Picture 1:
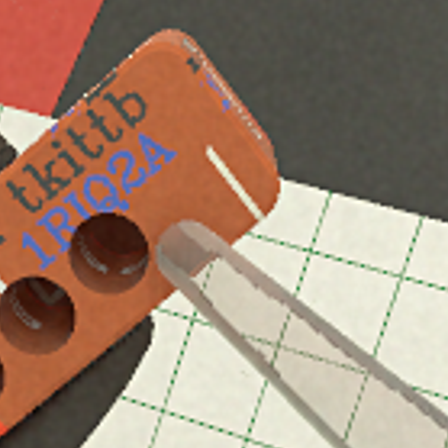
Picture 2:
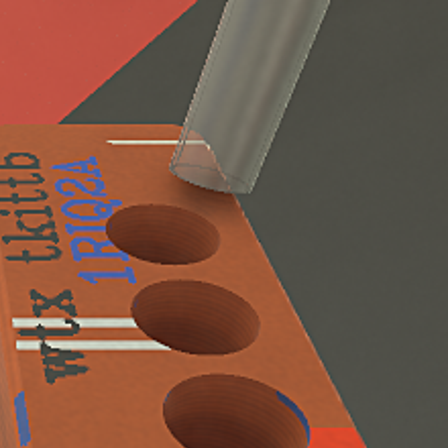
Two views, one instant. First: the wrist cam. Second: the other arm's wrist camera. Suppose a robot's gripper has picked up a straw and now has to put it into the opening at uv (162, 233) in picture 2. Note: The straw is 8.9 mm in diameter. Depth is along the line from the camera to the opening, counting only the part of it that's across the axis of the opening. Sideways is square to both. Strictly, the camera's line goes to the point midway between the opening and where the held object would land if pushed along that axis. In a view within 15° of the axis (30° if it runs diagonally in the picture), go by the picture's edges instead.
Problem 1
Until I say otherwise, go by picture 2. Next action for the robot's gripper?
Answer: Tilt the straw's back end 5 deg to the left and 14 deg toward the viewer, pivoting on its leading end. Shift the straw 0.32 cm to the left and 1.06 cm toward the viewer. Then slide it straight in.
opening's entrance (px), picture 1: (108, 254)
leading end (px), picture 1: (186, 253)
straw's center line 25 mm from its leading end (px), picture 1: (232, 293)
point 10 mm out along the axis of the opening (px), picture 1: (103, 268)
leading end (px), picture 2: (210, 178)
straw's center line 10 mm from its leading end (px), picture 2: (248, 78)
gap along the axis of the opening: 0.13 cm
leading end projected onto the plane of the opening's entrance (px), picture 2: (206, 189)
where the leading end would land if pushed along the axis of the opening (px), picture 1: (187, 251)
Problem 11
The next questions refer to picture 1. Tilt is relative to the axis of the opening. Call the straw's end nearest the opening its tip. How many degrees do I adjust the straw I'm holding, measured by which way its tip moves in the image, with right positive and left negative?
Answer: 15°
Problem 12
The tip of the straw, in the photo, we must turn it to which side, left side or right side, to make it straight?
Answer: right
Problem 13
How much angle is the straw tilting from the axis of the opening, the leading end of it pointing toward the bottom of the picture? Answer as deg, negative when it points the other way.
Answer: -1
